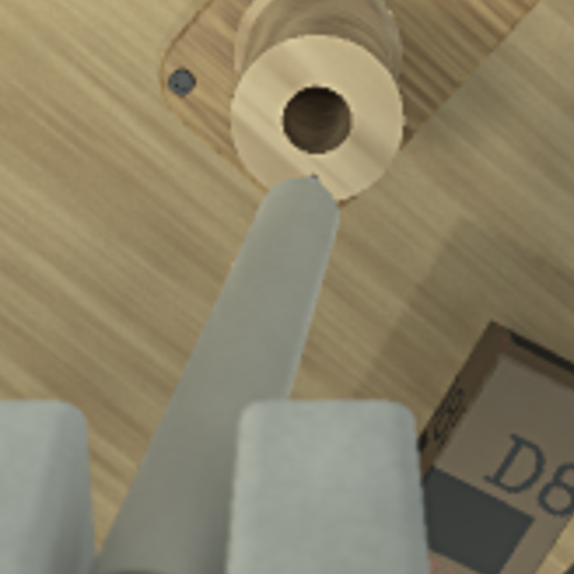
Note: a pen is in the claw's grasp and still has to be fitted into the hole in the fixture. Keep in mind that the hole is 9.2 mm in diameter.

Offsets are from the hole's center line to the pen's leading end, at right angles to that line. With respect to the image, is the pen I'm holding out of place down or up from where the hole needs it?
up
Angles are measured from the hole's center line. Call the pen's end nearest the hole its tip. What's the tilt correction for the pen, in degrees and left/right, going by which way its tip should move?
5° left
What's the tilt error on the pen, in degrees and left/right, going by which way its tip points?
5° right
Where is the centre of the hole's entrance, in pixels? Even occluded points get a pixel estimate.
[317, 120]
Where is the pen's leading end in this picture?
[314, 177]
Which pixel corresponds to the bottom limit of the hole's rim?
[317, 154]
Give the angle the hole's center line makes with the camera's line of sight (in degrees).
13°
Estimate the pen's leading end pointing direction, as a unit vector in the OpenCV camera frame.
[0.10, -0.26, 0.96]
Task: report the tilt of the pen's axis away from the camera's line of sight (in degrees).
17°
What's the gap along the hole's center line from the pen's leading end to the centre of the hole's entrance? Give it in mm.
Hard to tell from nearly end-on: about 20 to 41 mm. A look from the side would settle it.
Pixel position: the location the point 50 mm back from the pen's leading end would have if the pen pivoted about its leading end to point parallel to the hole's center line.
[311, 341]
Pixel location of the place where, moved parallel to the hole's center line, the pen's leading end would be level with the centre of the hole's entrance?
[315, 114]
